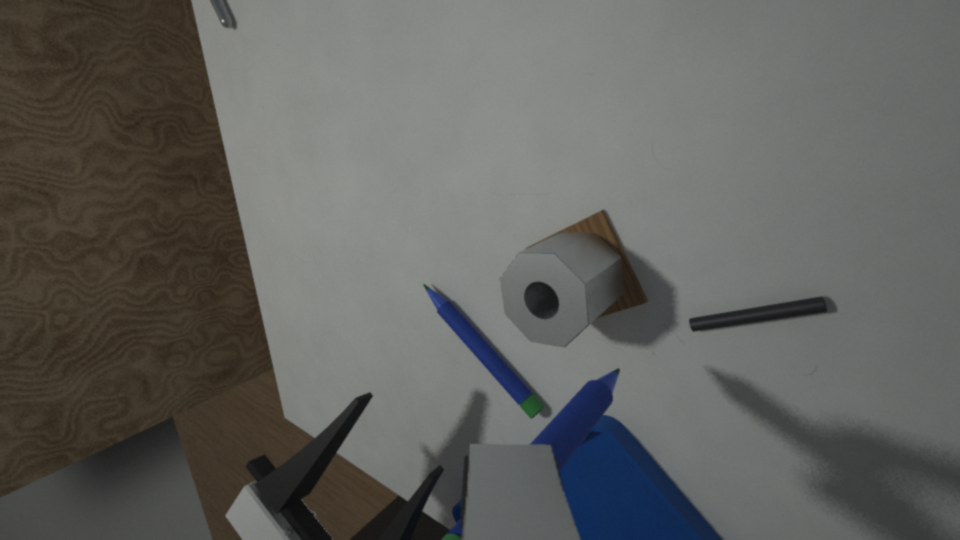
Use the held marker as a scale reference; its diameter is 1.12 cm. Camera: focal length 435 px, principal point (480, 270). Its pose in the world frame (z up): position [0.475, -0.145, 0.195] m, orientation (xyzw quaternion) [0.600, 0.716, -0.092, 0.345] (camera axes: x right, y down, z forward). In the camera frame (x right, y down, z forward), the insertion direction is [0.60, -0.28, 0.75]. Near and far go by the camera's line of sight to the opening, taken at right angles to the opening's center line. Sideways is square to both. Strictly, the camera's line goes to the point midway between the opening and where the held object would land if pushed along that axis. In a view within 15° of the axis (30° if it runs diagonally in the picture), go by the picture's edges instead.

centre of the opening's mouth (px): (541, 300)
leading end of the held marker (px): (618, 369)
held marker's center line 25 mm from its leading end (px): (593, 400)
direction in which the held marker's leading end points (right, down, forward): [0.61, -0.26, 0.75]
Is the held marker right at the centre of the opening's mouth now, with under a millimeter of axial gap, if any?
yes
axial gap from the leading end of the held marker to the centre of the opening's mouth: 0.2 mm
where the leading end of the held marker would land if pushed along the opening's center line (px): (618, 369)
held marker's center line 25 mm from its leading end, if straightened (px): (593, 401)
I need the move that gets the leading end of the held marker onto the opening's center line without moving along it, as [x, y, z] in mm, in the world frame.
[-18.1, -37.7, 0.0]
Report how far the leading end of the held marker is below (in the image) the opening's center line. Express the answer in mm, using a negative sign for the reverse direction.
41.5
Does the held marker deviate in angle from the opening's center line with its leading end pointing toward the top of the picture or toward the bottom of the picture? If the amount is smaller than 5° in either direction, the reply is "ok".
ok
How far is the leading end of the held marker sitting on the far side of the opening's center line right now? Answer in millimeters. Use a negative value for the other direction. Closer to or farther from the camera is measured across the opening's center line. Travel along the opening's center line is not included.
-5.2
